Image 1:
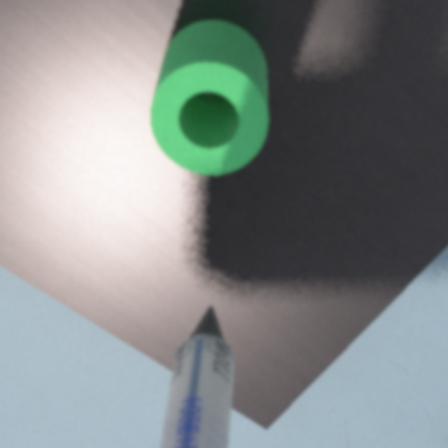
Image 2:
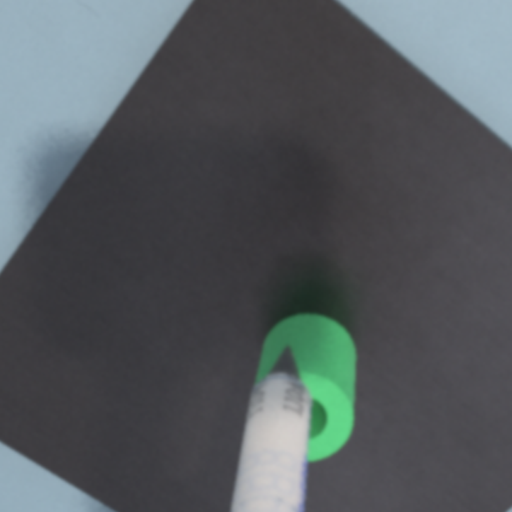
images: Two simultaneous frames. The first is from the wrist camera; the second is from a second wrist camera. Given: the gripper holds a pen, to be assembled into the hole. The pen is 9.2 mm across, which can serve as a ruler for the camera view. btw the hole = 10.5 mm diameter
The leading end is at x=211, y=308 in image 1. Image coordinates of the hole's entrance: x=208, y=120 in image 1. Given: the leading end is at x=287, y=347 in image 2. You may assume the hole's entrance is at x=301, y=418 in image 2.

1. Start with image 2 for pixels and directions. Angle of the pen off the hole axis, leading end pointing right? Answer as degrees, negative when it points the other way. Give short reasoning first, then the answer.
Leading end at x=287, y=347
30 mm back along its center line: x=275, y=450
If it were straight, that would be at x=271, y=444
The difference has a component of 4.9 px right
At about 7.07 px/mm, that's 4.9 / 7.07 = 0.7 mm
Its tail end leans asin(0.7 / 30) = 1° that way, so its leading end points left
Final answer: -1

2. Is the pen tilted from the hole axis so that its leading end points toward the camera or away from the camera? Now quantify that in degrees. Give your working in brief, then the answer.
If it were straight, the pen would be seen about 28° from end-on
It's seen about 29° from end-on
Its tail end leans 29 - 28 = 1° away from the camera, so its leading end points toward the camera
Final answer: toward, 1 degree

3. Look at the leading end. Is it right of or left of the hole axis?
left

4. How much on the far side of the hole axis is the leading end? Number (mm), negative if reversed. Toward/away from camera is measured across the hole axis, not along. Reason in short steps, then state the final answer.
Image 2: leading end at x=287, y=347, hole at x=301, y=418
Image 1: leading end at x=211, y=308, hole at x=208, y=120
Let g be the gap along the axis, d the offset away from image 2's camera, and s the offset to the right in image 2
s ≈ -4.3 mm
In image 2 it looks -11.5 mm out along the axis: 0.52 g + 0.85 d + 0.02 s = -11.5
In image 1 it looks 31.1 mm out along the axis: 0.35 g - 0.94 d - 0.01 s = 31.1
Solving: g = 19.9 mm, d = -25.6 mm
Final answer: -25.6
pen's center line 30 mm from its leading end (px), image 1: x=198, y=411
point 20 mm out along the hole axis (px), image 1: x=203, y=165
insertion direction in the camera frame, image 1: [-0.05, -0.51, 0.86]
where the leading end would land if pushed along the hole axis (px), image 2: x=296, y=298
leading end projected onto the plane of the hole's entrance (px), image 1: x=215, y=253
